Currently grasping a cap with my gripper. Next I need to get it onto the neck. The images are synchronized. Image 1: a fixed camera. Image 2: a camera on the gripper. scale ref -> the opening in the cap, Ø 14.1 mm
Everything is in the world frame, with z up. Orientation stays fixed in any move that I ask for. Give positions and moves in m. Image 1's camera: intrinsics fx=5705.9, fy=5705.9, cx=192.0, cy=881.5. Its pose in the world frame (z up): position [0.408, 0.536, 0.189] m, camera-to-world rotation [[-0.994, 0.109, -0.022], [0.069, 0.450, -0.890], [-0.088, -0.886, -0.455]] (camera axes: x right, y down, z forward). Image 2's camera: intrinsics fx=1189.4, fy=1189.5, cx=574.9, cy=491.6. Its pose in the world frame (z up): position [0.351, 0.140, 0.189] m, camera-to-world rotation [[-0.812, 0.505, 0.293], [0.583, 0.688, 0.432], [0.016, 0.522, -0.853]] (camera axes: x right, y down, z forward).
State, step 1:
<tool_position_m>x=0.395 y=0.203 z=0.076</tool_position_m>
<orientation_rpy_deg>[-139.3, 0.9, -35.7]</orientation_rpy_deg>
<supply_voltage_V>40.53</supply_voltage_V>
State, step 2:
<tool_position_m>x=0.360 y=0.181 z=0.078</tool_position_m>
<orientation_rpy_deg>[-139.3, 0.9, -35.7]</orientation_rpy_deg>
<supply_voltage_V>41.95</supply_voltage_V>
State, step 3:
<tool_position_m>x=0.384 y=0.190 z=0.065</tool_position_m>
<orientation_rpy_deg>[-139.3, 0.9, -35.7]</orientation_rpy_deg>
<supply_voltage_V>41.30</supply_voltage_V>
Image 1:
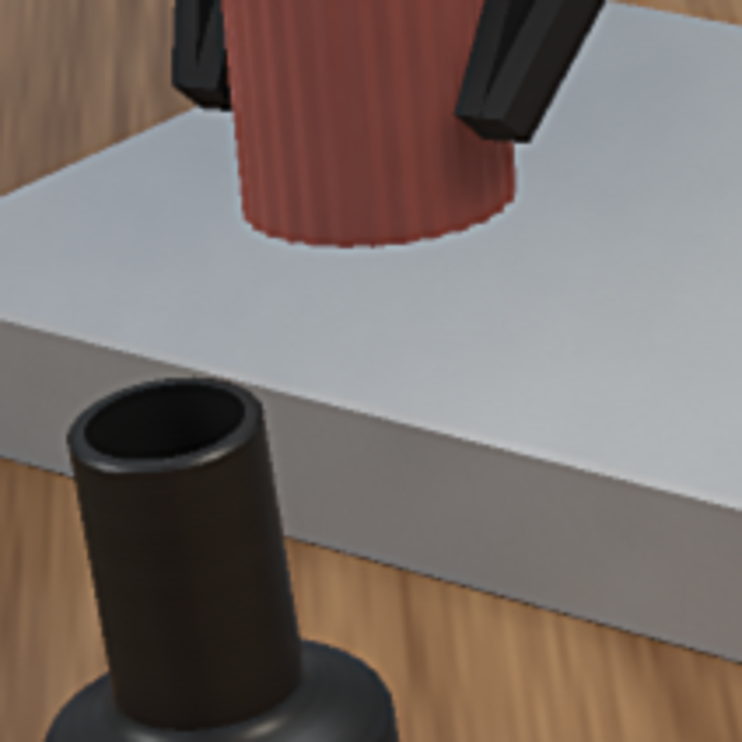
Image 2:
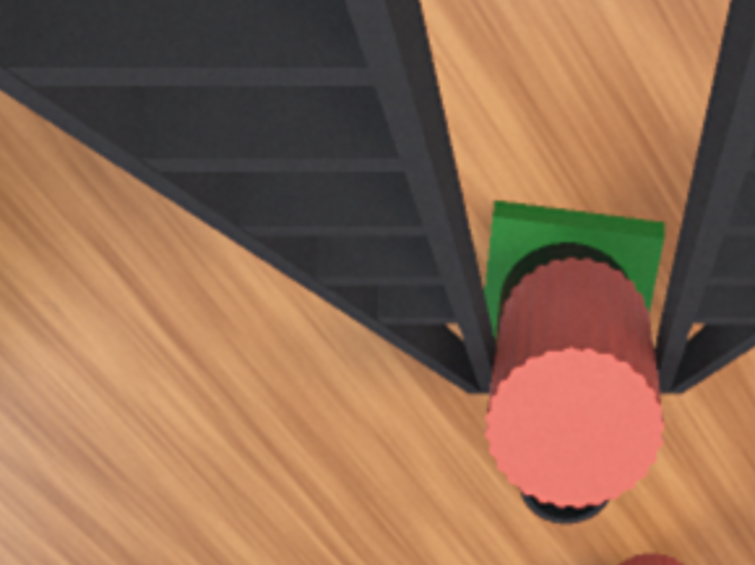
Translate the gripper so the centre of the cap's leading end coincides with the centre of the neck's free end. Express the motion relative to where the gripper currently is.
x=0.016 y=0.020 z=-0.005
